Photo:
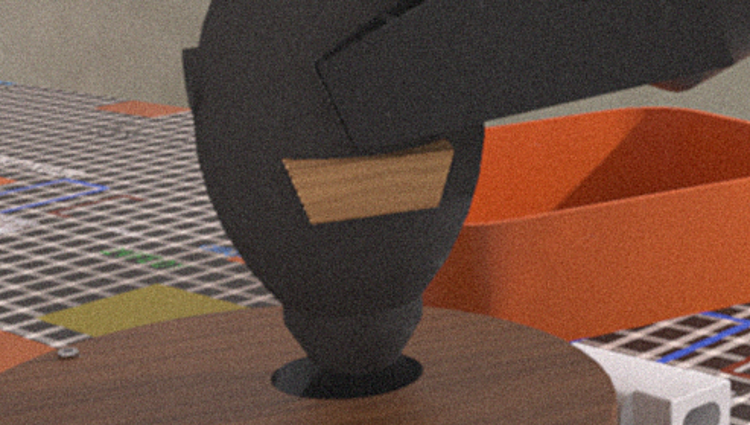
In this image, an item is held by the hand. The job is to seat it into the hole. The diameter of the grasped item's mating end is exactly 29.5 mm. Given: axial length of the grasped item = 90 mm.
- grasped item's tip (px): (355, 351)
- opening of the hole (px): (347, 373)
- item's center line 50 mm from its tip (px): (341, 130)
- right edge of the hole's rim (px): (423, 368)
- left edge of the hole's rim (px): (270, 378)
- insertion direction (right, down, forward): [0.04, 0.95, 0.32]
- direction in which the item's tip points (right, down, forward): [0.02, 0.87, 0.48]
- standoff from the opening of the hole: 5 mm
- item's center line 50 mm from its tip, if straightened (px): (339, 118)
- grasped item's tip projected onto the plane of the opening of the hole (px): (357, 374)

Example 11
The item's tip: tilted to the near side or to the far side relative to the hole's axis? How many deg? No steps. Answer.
far side, 10°

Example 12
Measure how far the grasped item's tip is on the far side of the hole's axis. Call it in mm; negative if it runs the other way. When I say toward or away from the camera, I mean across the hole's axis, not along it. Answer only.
-1
